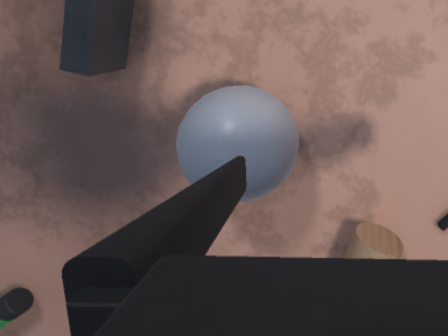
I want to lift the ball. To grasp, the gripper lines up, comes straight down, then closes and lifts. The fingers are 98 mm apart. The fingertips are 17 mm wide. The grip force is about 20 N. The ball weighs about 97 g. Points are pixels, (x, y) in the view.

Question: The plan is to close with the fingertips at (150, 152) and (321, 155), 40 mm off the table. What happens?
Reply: It's held firmly, and lifts cleanly.
